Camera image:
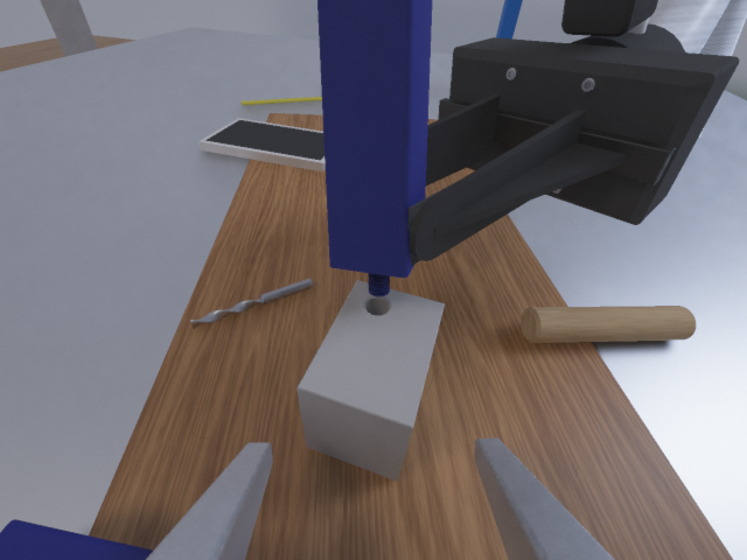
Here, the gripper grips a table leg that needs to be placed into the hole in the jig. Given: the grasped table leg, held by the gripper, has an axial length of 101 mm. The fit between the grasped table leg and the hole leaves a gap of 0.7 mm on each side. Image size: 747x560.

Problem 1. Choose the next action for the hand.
Swing the table leg's tail end 5.1 degrees right and 14.2 degrees closer to the camera, pivoting on its lower end. Then guide it straight in.
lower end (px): [379, 291]
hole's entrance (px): [377, 305]
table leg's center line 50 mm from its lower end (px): [378, 149]
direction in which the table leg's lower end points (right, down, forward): [0.01, 0.88, 0.47]
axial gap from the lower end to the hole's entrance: 7.2 mm
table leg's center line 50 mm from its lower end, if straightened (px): [391, 162]
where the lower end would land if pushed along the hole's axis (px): [377, 305]
